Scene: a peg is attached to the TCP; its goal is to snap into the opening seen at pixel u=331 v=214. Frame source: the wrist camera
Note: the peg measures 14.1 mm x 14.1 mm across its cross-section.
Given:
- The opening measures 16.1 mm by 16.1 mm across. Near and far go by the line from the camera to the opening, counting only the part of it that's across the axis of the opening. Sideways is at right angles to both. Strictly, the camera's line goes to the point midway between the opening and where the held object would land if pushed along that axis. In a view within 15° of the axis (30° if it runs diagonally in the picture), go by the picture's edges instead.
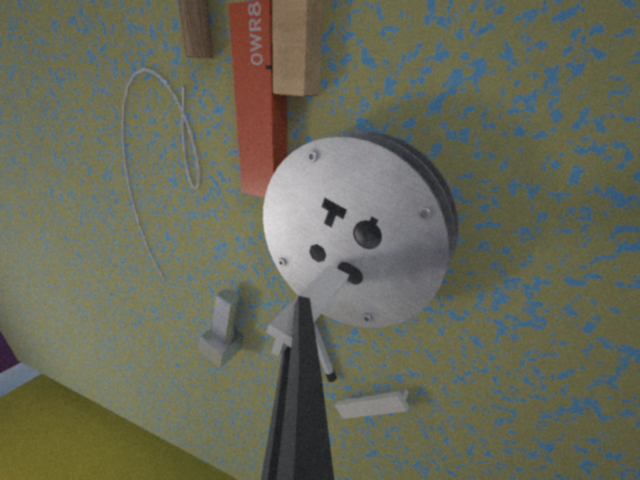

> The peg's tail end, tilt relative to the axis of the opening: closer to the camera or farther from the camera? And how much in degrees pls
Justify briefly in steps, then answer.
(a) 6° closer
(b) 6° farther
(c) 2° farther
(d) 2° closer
If it were straight, the peg would be seen about 40° from end-on
It's seen about 34° from end-on
Its tail end leans 40 - 34 = 6° closer to the camera, so its tip points farther from the camera
Answer: a
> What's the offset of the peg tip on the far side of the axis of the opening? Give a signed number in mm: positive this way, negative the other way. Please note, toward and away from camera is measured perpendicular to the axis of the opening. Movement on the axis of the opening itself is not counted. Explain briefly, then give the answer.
Tip at (335, 278), opening at (331, 214)
Gap along the axis ≈ 4.3 mm
Pushed straight in, it lands at (338, 275)
Its miss has a component of 32.8 px farther from the camera
Scale that way ≈ 1.29 px/mm
Offset = 32.8 / 1.29 = 25.4 mm
Answer: +25.4
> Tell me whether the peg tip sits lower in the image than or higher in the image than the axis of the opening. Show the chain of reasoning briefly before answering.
Tip at (335, 278), opening at (331, 214)
Gap along the axis ≈ 4.3 mm
Pushed straight in, it lands at (338, 275)
Its miss has a component of 52.0 px down in the image
Scale that way ≈ 1.61 px/mm
Offset = 52.0 / 1.61 = 32.3 mm
Answer: lower
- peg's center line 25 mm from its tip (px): (319, 297)
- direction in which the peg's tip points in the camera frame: [0.41, -0.31, 0.86]
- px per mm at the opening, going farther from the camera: 1.4
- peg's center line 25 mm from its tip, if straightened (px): (315, 298)
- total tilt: 7°
